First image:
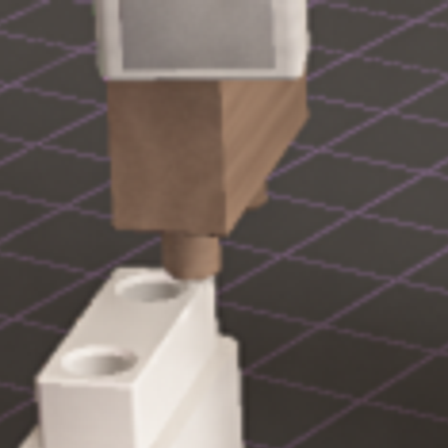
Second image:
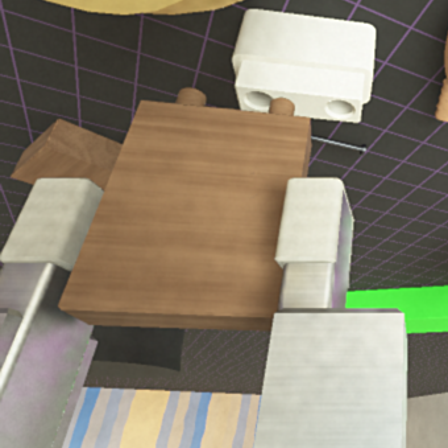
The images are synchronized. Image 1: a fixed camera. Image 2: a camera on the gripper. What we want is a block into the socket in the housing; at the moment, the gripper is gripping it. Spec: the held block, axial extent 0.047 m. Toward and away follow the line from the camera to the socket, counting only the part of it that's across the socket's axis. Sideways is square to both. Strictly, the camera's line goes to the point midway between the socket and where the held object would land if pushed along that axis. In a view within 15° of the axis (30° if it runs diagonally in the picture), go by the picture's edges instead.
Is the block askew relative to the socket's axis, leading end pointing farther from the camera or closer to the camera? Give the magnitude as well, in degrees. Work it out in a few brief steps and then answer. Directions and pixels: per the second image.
Leading end at (239, 98)
30 mm back along its center line: (205, 225)
If it were straight, that would be at (206, 226)
The difference has a component of 0.8 px closer to the camera
At about 1.98 px/mm, that's 0.8 / 1.98 = 0.4 mm
Its rear end leans asin(0.4 / 30) = 1° that way, so its leading end points farther from the camera
Final answer: farther, 1 deg

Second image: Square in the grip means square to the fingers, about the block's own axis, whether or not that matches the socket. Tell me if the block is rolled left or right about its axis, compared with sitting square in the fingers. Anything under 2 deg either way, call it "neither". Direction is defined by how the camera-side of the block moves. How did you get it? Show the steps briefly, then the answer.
Across its leading end, its midline runs from (180, 92) to (295, 104)
Square in the fingers, that would run from (183, 98) to (294, 98)
So it's rolled about 10° right
Final answer: right

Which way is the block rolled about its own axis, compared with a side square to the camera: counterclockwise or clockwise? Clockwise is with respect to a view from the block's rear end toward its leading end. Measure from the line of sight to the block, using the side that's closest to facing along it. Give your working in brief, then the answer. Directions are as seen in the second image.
Across its leading end, its midline runs from (180, 92) to (295, 104)
Square to the camera, that would run from (179, 82) to (293, 113)
So it's rolled about 16° counterclockwise
Final answer: counterclockwise

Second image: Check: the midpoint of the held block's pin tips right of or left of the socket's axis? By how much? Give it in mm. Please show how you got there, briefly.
Leading end at (239, 98), socket at (300, 105)
Gap along the axis ≈ 4.4 mm
Pushed straight in, it lands at (242, 83)
Its miss has a component of 60.7 px left
Scale that way ≈ 4.53 px/mm
Offset = 60.7 / 4.53 = 13.4 mm
Final answer: left, 13.4 mm

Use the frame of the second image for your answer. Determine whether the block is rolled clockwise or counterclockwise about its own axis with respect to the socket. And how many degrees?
0 deg

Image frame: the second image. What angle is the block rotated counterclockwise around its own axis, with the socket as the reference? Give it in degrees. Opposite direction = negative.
0

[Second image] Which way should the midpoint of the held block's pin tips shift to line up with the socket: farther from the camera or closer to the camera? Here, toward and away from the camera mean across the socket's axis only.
farther
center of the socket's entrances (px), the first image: (126, 323)
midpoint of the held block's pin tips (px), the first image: (216, 238)
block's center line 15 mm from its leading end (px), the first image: (210, 94)
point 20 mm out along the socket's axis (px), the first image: (113, 128)
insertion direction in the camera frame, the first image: [-0.01, 0.87, 0.49]
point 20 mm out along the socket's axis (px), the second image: (288, 178)
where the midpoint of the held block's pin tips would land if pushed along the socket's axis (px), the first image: (218, 280)

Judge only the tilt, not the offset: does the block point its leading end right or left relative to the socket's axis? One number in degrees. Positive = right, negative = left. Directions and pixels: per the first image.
-1

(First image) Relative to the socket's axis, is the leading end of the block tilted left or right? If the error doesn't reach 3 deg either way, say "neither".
neither
